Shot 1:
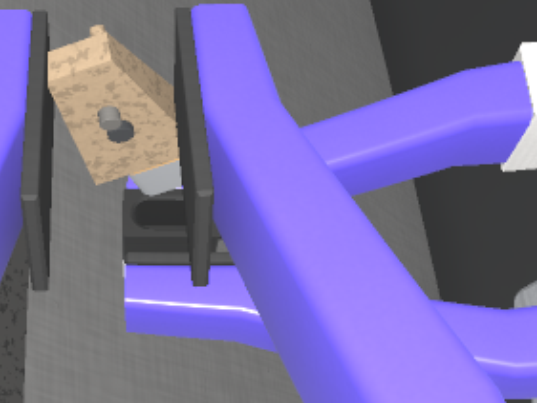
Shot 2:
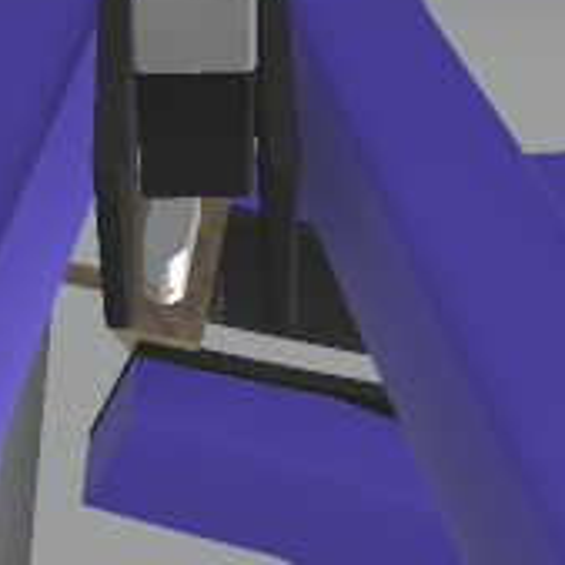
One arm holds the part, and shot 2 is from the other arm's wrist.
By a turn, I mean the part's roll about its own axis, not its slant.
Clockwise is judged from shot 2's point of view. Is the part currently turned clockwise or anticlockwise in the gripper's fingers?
Clockwise
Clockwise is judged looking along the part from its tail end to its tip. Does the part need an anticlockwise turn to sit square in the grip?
No
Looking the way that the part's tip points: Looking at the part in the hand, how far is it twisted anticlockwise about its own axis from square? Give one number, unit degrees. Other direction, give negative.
+7
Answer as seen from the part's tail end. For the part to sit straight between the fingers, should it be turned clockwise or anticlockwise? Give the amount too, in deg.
Clockwise, 7°
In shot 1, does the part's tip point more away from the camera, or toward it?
Away
